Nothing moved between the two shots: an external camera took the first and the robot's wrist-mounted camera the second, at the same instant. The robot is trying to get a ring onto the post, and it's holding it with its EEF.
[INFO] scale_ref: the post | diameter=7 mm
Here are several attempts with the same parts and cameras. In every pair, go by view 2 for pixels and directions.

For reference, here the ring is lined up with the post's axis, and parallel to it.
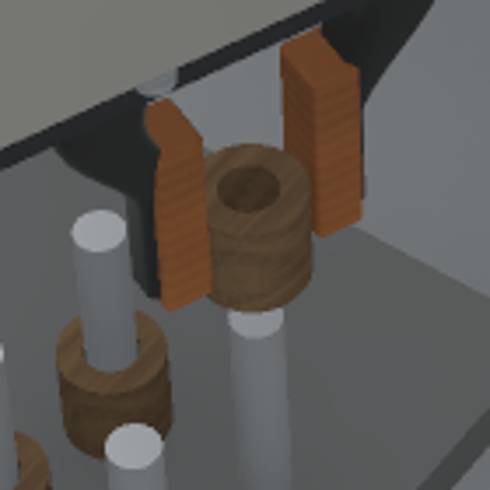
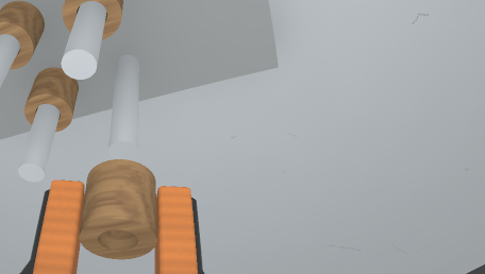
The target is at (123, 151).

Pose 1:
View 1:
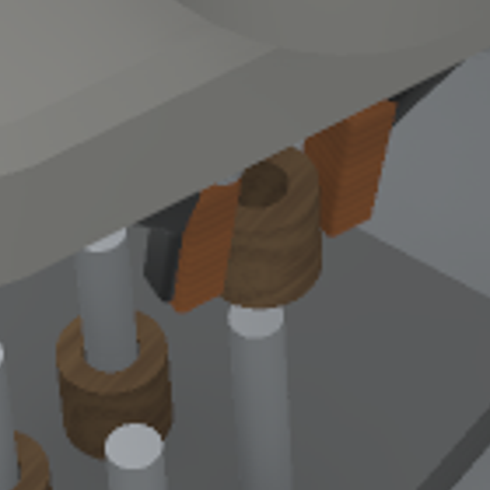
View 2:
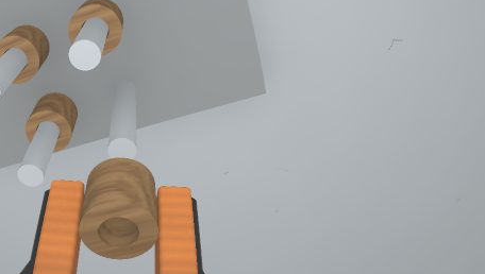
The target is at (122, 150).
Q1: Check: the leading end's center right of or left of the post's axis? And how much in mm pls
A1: right, 0.2 mm
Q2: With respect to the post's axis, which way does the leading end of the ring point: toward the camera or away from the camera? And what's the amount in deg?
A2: 0°
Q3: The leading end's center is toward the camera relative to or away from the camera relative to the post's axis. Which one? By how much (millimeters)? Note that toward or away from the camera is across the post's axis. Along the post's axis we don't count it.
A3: away, 1.9 mm

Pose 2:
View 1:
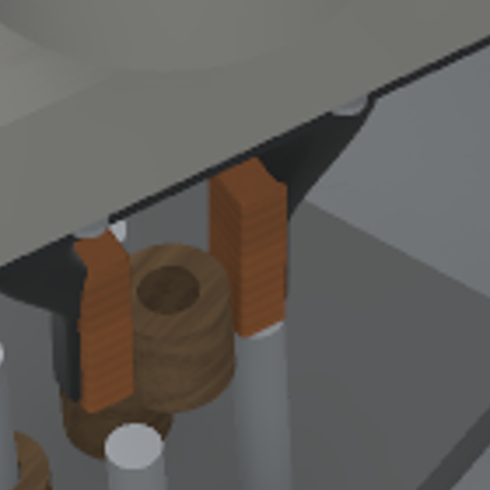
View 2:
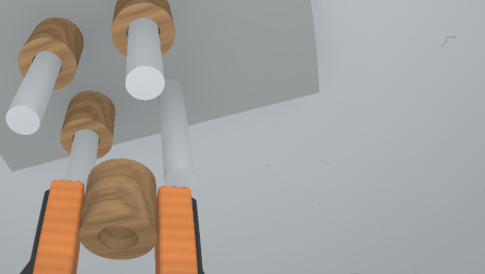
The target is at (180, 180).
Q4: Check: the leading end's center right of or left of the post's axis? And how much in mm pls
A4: left, 12.8 mm
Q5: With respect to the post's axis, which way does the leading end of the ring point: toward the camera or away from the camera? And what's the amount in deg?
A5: 0°
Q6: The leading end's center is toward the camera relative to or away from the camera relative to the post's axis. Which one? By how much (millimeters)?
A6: away, 0.2 mm

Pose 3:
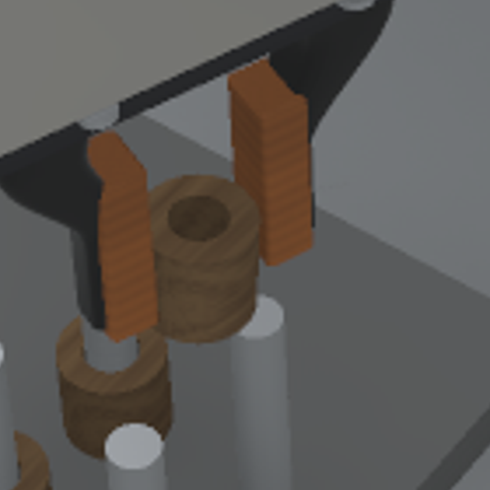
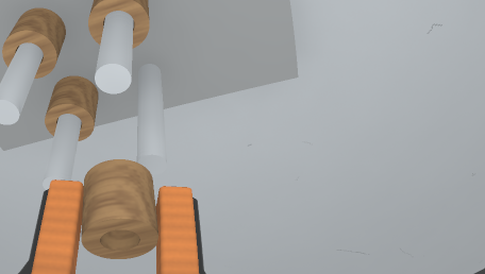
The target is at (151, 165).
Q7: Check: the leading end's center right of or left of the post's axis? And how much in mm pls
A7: left, 7.4 mm
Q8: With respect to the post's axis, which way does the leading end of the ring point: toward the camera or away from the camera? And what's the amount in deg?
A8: 0°
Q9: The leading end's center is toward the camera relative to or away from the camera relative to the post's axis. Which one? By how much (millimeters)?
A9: toward, 1.6 mm
